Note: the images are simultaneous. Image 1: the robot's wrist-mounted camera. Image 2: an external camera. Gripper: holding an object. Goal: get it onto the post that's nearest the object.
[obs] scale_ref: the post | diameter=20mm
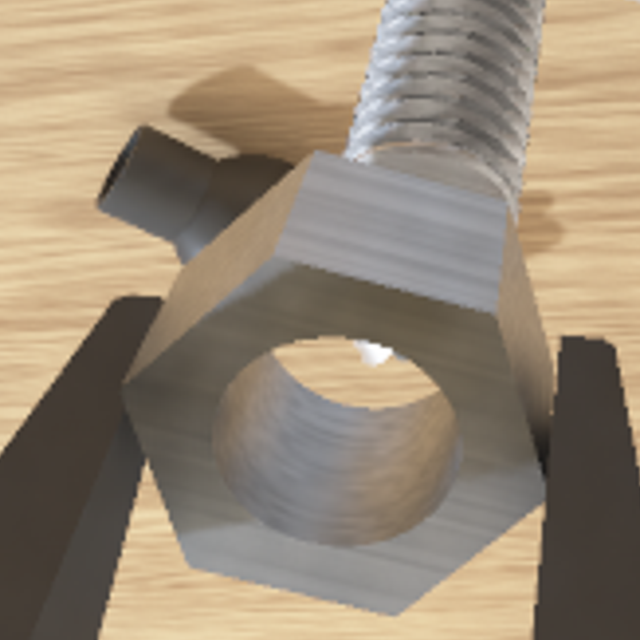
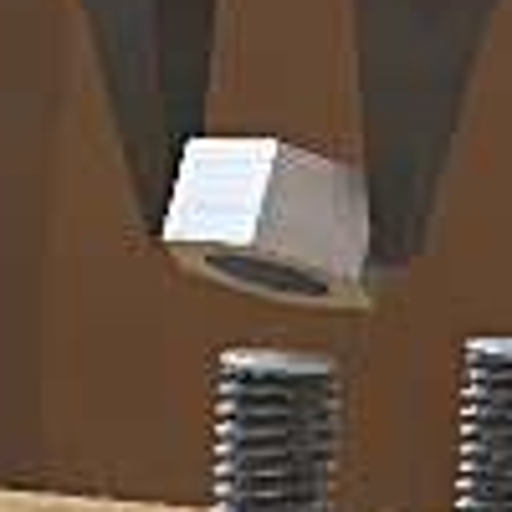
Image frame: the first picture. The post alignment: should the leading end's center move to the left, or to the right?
right
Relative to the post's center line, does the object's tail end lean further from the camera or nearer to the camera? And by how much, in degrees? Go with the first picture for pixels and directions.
20° nearer
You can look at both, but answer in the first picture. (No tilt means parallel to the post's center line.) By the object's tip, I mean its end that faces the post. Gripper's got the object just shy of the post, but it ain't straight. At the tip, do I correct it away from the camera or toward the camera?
Toward
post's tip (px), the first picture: (425,211)
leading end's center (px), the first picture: (370,316)
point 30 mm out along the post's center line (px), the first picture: (368,499)
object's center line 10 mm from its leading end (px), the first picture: (351,387)
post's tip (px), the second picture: (281,356)
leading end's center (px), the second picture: (268,275)
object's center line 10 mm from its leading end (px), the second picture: (283,215)
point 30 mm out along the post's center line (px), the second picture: (293,168)
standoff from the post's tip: 12.7 mm
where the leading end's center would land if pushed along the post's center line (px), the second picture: (263,354)
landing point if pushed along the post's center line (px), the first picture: (394,209)
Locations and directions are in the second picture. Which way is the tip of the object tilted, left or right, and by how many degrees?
Left, 11 degrees
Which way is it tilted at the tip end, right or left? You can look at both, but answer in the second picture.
left
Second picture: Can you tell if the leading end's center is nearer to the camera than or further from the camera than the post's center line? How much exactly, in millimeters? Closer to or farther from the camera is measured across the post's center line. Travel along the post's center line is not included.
1.5 mm further
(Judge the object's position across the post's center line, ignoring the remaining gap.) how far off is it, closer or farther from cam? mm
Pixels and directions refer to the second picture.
farther, 1.5 mm
